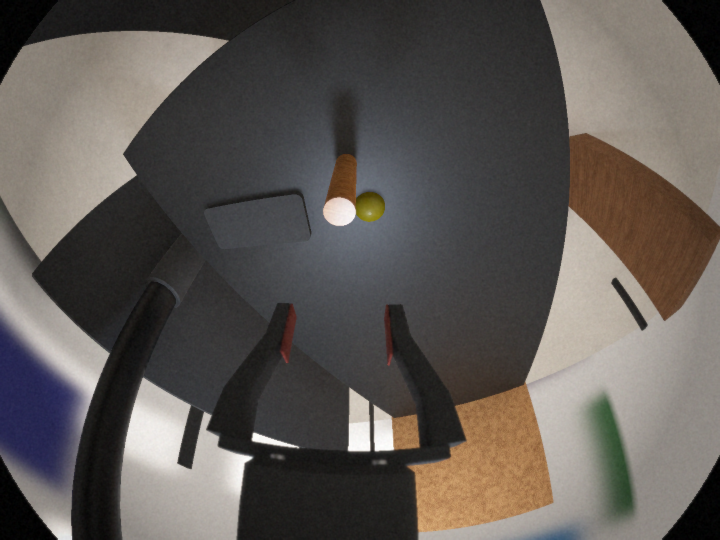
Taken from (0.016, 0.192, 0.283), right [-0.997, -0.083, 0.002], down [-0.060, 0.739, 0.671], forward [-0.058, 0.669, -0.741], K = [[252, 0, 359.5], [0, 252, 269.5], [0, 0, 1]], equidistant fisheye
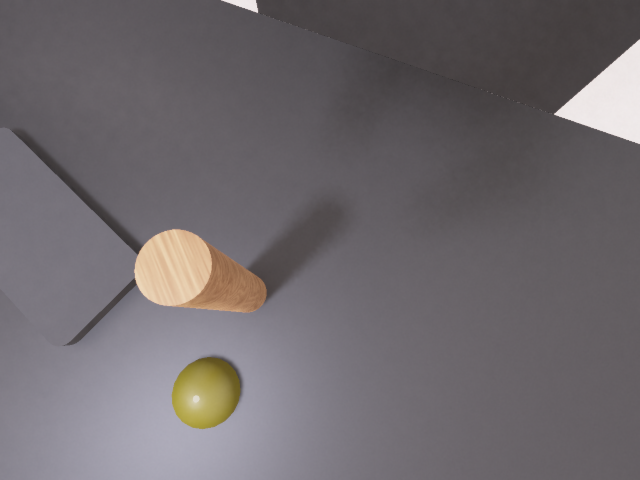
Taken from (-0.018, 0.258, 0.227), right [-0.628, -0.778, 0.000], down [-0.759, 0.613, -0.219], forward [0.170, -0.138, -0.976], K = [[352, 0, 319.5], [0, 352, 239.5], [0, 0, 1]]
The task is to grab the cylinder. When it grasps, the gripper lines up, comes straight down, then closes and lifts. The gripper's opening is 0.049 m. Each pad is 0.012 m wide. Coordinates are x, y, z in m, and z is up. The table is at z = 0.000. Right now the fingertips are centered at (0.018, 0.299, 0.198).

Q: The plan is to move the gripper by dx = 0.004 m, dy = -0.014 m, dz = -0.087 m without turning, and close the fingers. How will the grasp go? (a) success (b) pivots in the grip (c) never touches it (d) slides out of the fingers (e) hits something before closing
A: a

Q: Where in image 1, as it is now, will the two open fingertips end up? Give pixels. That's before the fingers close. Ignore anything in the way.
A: (309, 209) and (373, 209)

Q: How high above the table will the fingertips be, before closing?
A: 0.112 m

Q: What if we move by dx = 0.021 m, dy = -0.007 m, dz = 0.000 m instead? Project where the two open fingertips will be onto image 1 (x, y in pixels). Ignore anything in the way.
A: (256, 298) and (347, 300)

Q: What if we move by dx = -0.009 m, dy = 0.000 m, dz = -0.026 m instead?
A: (316, 278) and (396, 278)

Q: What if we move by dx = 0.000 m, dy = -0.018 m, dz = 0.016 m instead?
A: (285, 313) and (393, 314)

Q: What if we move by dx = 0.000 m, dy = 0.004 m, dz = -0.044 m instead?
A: (307, 263) and (379, 263)

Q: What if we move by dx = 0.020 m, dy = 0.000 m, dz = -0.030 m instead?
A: (272, 271) and (349, 271)

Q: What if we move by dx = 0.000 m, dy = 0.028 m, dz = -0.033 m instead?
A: (306, 299) and (375, 299)

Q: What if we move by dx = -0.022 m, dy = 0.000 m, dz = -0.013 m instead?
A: (335, 295) and (419, 295)

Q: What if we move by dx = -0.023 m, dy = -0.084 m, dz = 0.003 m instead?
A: (341, 158) and (482, 167)
